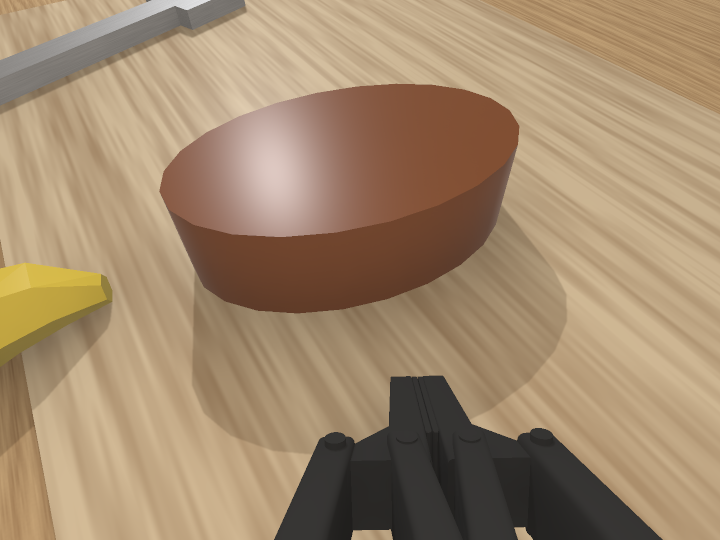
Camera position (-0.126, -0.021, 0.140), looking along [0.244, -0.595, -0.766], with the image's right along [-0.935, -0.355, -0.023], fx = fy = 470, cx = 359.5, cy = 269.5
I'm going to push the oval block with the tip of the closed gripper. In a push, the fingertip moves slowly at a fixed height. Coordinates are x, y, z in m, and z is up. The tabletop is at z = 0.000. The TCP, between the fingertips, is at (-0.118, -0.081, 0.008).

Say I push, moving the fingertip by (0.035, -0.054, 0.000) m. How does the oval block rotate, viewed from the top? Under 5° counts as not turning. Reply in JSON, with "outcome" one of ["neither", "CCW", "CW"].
{"outcome": "neither"}
